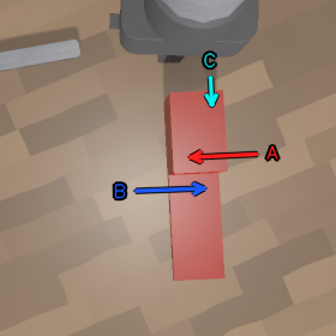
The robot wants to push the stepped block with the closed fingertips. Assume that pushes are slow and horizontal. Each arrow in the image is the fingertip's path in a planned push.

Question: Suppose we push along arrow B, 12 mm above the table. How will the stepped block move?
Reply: It slides, and turns counterclockwise by about 30° (seen from above).

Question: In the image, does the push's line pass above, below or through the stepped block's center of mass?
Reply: Below it

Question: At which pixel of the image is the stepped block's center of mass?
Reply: [194, 156]

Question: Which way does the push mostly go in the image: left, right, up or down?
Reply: right

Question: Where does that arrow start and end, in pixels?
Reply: From [136, 190] to [203, 188]
